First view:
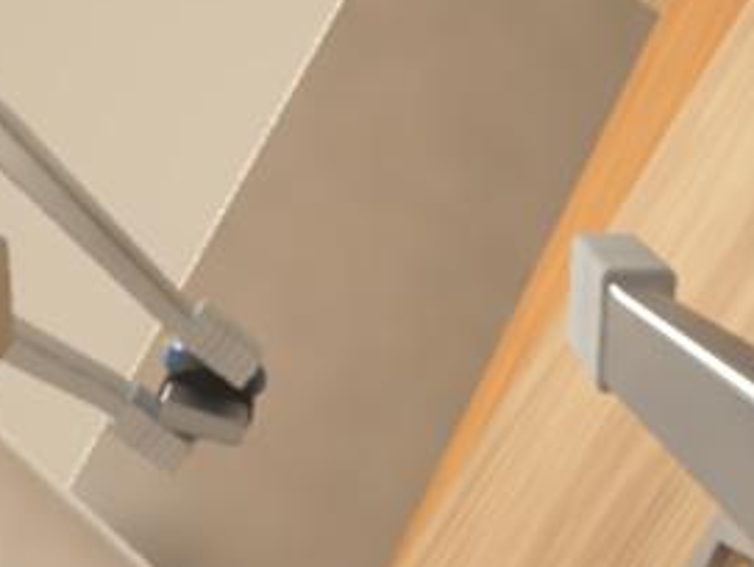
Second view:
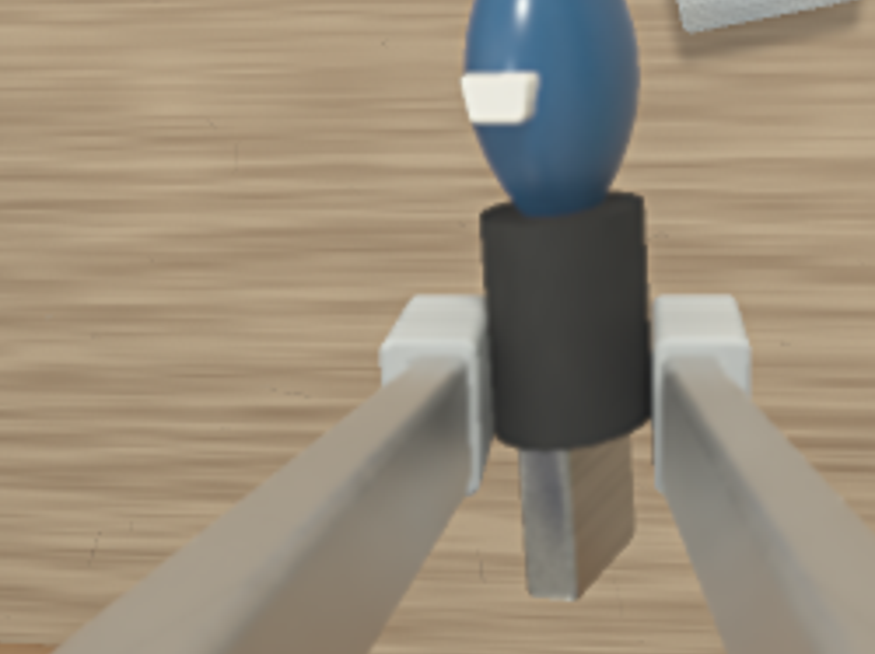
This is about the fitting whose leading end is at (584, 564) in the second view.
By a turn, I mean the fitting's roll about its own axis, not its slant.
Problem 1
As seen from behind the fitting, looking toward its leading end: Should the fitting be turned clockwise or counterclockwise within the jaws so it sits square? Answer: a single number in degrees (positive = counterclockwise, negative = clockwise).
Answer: 20

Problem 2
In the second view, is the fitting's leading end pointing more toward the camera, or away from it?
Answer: Away
